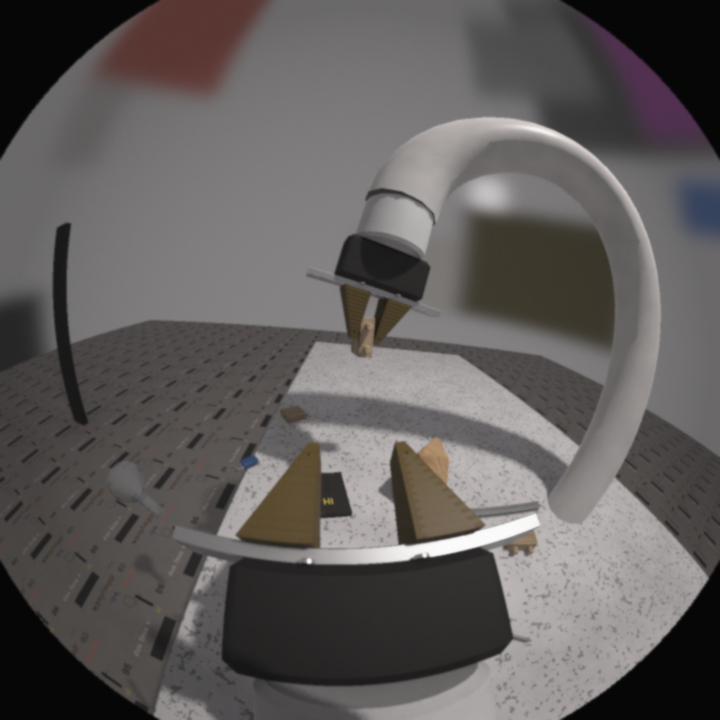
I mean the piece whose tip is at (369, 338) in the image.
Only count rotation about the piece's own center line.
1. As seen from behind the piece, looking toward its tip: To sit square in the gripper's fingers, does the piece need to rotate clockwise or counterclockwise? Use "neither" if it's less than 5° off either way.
Counterclockwise
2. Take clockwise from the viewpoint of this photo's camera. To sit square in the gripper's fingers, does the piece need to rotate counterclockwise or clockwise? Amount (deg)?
Clockwise, 12°
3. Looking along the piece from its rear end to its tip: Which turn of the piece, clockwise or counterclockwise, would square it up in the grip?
Counterclockwise
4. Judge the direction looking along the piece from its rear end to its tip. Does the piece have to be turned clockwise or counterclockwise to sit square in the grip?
Counterclockwise
